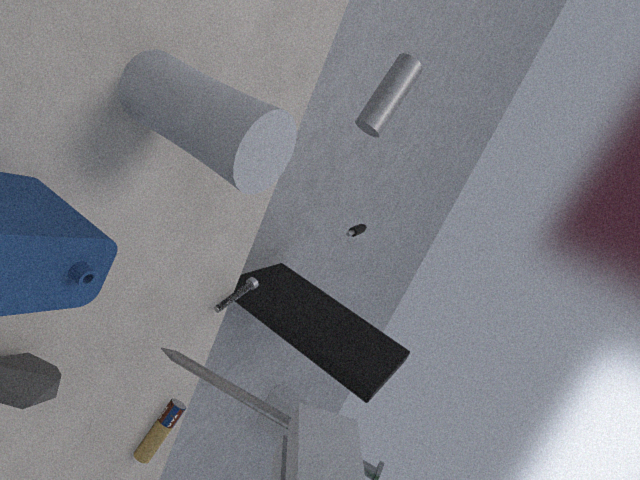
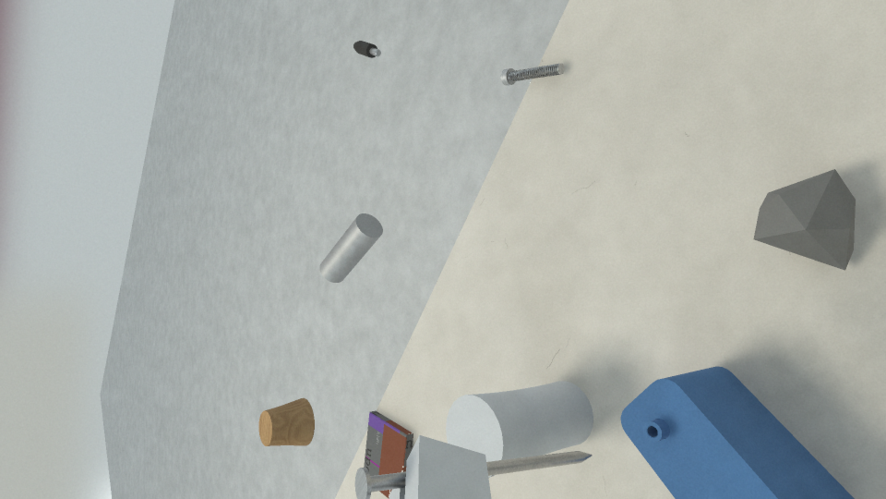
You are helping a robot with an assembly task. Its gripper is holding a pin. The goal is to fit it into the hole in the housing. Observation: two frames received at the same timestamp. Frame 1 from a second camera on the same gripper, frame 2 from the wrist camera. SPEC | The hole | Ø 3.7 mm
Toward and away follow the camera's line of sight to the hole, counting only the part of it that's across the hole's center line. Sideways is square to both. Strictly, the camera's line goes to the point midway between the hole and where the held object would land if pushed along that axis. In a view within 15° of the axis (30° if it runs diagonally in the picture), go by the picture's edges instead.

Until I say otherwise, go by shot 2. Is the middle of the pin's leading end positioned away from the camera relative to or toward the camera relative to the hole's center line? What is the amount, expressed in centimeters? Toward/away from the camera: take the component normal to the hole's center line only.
Toward, 0.05 cm

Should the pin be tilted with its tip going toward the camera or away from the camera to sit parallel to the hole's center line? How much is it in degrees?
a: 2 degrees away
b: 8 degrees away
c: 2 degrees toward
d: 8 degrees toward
b

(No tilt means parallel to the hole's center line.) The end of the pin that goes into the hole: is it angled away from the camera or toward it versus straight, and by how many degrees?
Toward the camera, 8°

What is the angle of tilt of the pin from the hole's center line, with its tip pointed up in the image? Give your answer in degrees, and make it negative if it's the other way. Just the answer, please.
-8

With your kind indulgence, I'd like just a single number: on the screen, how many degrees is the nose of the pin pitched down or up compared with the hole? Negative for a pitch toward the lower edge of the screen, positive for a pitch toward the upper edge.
-8°
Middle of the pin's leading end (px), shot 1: (161, 348)
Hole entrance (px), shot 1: (88, 279)
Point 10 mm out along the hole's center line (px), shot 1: (106, 295)
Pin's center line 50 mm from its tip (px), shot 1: (307, 434)
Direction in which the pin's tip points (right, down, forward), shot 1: [-0.88, -0.42, 0.22]
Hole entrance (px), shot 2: (652, 431)
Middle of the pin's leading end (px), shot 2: (591, 455)
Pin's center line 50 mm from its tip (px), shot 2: (443, 474)
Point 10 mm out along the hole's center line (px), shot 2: (637, 437)
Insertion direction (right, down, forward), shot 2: [0.75, 0.06, 0.66]
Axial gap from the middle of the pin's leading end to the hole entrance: 3.79 cm
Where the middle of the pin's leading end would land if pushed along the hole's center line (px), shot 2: (653, 432)
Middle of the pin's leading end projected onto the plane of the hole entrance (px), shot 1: (86, 280)
